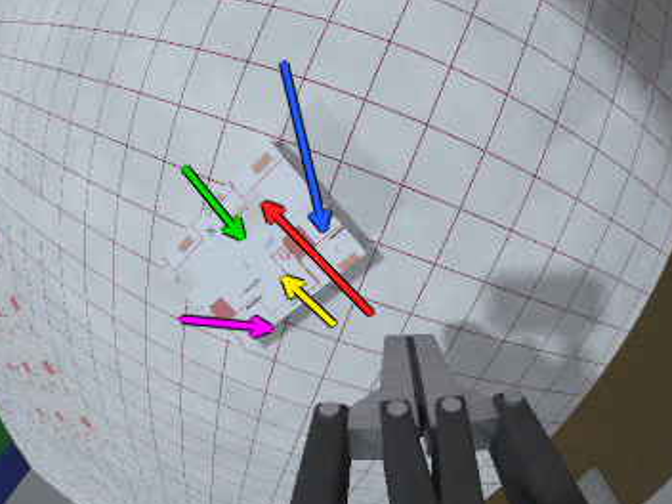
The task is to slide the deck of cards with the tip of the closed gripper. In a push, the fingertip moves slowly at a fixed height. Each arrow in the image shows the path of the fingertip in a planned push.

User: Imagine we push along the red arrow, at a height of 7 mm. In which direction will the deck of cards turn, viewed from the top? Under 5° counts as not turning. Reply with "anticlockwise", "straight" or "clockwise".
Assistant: anticlockwise
